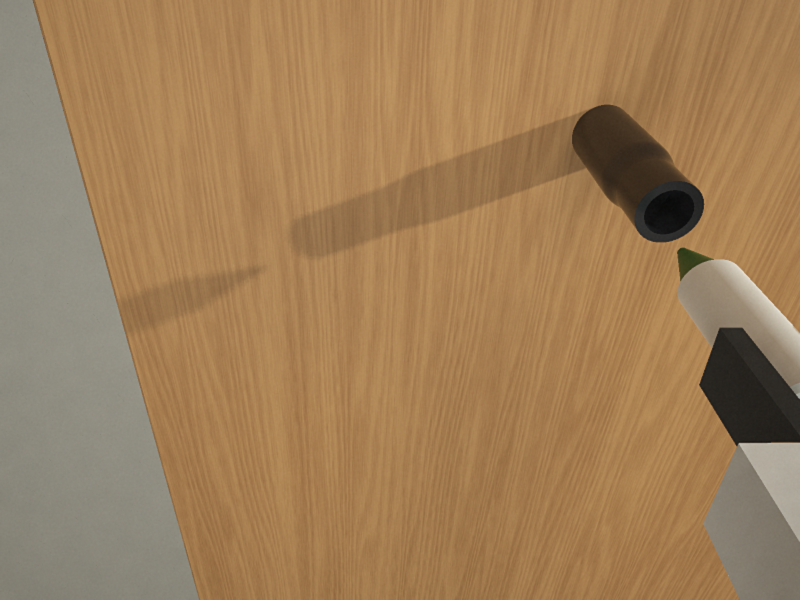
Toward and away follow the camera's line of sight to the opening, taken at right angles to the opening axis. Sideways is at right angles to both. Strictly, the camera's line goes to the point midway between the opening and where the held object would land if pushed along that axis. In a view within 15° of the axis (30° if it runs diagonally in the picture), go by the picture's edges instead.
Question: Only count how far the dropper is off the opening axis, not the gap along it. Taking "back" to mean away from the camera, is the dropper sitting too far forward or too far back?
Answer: too far back
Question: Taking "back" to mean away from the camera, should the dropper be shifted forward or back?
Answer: forward
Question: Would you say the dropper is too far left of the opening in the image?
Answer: Yes
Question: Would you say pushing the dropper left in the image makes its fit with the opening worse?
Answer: Yes
